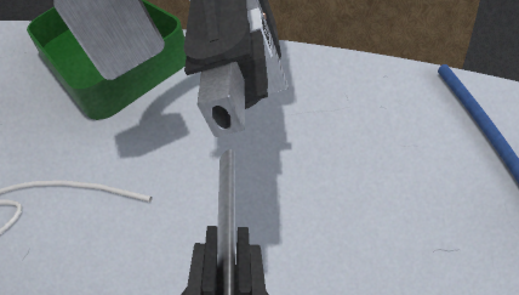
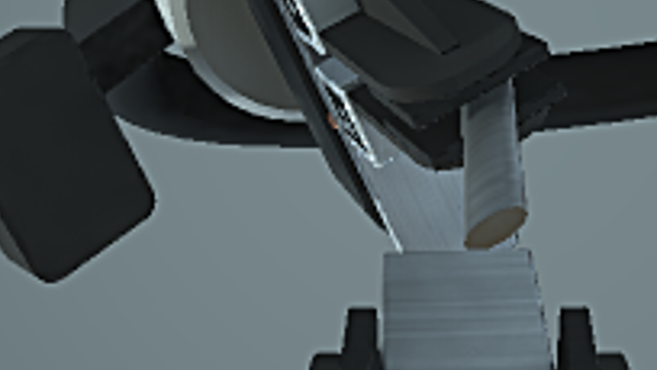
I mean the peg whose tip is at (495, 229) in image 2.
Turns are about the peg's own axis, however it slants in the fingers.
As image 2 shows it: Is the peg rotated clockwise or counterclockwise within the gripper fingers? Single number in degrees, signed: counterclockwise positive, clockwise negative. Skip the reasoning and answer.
+16
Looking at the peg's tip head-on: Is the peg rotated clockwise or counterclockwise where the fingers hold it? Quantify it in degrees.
16° counterclockwise
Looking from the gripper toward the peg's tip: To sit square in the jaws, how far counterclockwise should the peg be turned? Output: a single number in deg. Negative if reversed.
+16
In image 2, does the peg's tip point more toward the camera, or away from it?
Toward
